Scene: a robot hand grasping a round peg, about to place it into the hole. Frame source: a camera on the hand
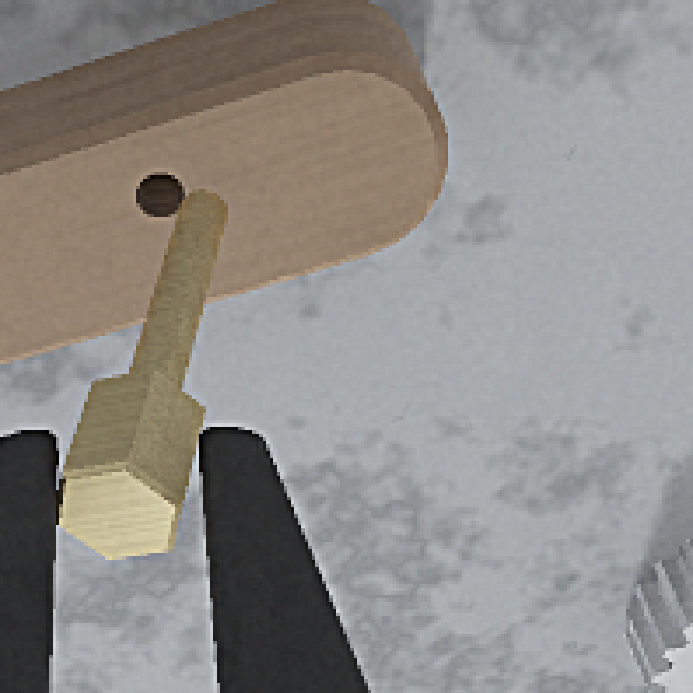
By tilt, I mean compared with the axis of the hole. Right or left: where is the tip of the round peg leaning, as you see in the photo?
right
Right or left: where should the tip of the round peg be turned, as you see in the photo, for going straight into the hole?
left
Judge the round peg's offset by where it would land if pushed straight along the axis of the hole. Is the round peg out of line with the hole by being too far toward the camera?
Yes
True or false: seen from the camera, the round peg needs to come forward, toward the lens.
False
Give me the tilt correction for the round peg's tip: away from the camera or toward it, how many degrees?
Away from the camera, 3°
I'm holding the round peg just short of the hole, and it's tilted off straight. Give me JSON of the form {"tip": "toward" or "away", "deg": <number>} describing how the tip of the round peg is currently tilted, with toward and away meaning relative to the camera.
{"tip": "toward", "deg": 3}
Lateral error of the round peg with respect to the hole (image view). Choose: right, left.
Right
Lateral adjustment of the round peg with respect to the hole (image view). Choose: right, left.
Left
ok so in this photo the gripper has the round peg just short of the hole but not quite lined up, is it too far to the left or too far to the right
too far to the right
